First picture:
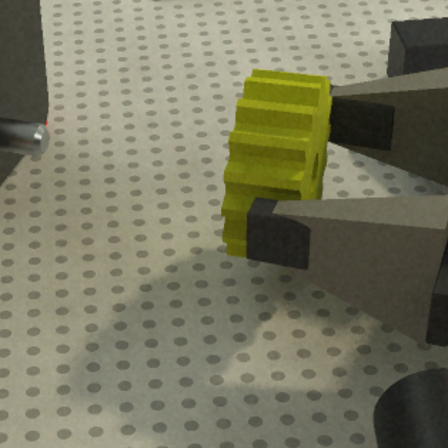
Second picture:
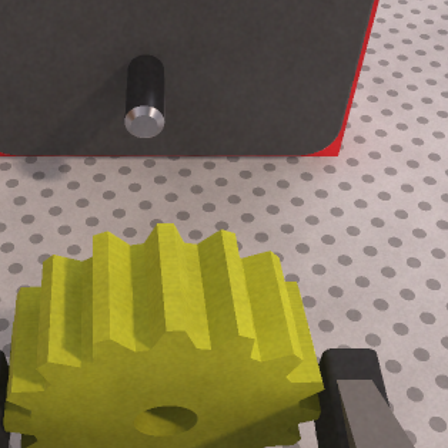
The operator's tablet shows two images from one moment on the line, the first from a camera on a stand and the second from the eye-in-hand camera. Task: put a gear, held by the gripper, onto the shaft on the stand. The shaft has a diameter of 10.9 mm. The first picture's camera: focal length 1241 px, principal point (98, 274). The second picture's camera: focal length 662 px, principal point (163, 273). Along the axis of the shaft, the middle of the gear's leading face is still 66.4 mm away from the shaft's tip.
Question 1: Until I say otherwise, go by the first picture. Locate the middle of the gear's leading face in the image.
(243, 163)

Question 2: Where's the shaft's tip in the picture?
(45, 141)

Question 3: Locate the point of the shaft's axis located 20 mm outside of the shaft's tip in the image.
(101, 150)

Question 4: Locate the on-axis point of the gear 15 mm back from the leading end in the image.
(290, 169)

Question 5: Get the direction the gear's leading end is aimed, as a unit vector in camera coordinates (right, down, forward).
[-0.95, -0.15, 0.28]

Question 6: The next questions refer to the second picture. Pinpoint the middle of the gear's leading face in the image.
(158, 322)

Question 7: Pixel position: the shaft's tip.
(144, 126)

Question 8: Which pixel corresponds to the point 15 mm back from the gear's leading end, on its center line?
(162, 385)

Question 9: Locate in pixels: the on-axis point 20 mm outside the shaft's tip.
(143, 175)

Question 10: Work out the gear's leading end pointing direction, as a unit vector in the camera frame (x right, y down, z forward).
[-0.07, -0.77, 0.64]

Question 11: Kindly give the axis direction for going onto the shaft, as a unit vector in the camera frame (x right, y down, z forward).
[0.00, -0.77, 0.64]

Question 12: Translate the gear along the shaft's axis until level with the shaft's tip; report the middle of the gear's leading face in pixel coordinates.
(159, 122)

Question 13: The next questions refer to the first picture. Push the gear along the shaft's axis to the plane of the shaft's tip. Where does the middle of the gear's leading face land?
(49, 131)

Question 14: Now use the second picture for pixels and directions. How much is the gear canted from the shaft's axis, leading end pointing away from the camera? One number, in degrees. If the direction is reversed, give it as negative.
0.1

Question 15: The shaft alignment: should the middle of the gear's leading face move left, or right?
left

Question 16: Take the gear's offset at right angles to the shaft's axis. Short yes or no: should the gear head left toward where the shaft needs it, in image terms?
Yes

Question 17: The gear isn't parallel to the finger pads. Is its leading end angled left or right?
left

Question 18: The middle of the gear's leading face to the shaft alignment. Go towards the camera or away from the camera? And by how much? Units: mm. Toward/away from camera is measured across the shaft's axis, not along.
1.5 mm away

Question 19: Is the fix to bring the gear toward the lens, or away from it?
Away from the lens, 1.5 mm.

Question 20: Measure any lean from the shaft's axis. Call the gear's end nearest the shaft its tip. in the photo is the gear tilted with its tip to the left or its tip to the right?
left

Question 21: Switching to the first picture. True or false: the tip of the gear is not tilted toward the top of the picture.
True
